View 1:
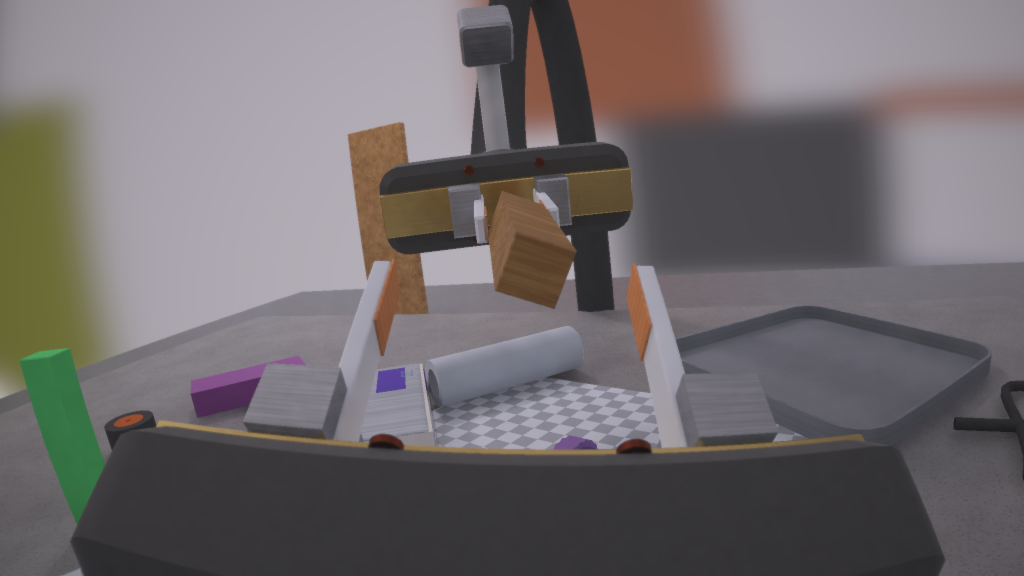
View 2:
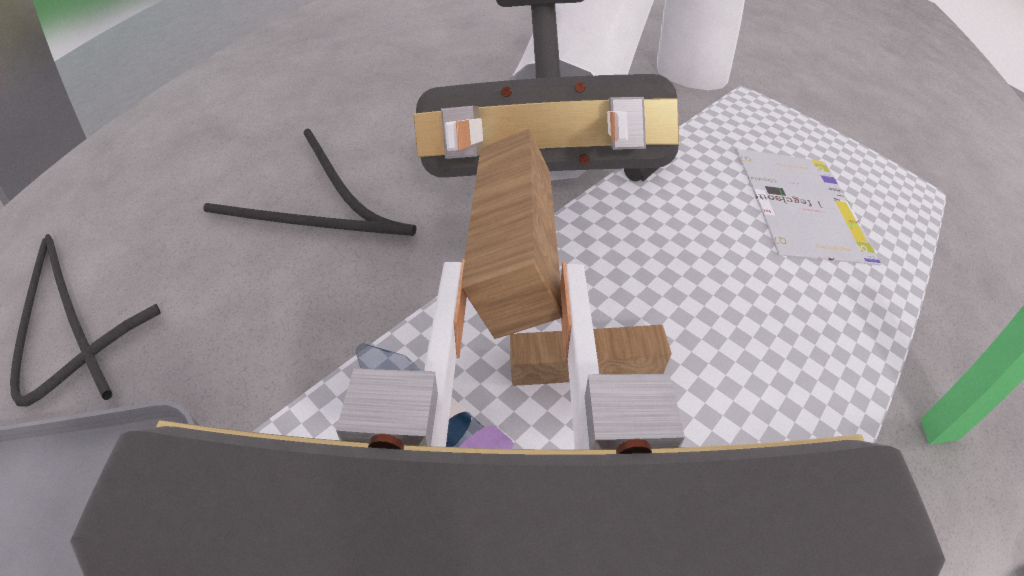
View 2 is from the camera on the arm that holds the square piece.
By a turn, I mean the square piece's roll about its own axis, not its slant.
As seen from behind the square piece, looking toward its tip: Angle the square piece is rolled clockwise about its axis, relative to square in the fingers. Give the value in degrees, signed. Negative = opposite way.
-24.9
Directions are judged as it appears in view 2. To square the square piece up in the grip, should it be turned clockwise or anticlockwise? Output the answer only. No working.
Clockwise
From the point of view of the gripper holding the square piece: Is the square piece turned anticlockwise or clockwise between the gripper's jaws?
Anticlockwise
